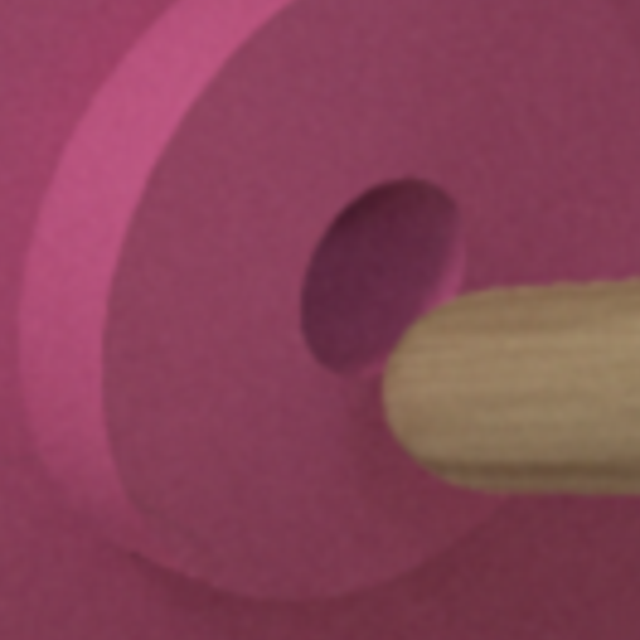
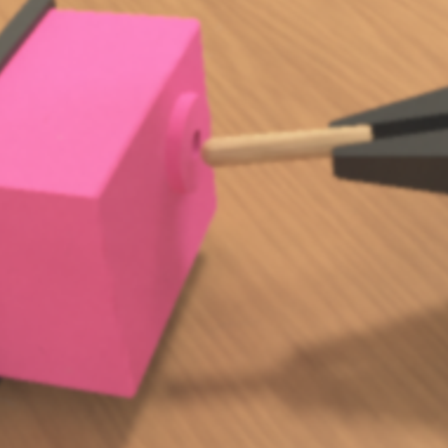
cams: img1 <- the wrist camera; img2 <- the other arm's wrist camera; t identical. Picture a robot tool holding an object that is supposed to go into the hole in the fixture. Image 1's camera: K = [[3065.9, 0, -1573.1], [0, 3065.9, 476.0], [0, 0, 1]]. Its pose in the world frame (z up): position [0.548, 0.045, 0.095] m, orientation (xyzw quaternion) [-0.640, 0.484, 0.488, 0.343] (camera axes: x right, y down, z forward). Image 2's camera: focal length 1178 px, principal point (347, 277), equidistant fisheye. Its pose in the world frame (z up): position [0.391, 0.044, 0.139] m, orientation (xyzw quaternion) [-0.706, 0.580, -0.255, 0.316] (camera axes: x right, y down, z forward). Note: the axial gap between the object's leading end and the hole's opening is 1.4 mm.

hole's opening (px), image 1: (383, 278)
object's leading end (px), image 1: (413, 393)
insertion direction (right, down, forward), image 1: [-0.28, -0.30, 0.91]
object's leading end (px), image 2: (200, 154)
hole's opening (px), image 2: (196, 144)
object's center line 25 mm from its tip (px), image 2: (359, 141)
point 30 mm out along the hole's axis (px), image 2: (383, 164)
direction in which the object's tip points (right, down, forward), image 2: [-0.99, 0.09, -0.06]
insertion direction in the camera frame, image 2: [-0.98, -0.13, 0.15]
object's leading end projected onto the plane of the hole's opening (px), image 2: (192, 153)
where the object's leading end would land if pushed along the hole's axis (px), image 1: (362, 377)
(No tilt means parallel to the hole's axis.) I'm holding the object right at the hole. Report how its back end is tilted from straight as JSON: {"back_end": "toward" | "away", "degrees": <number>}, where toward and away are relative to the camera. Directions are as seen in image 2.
{"back_end": "away", "degrees": 13}
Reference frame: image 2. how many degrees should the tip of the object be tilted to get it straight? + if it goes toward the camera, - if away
-13°
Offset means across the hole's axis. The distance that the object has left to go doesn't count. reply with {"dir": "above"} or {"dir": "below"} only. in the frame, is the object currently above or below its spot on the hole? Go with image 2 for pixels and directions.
{"dir": "below"}
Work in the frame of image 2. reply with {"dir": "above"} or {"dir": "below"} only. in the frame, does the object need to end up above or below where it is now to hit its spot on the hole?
{"dir": "above"}
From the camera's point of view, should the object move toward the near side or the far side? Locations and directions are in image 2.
Toward the far side.
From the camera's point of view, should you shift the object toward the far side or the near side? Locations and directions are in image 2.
The far side
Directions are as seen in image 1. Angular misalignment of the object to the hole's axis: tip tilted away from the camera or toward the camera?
away
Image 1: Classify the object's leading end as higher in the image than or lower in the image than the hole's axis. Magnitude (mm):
lower, 2.3 mm
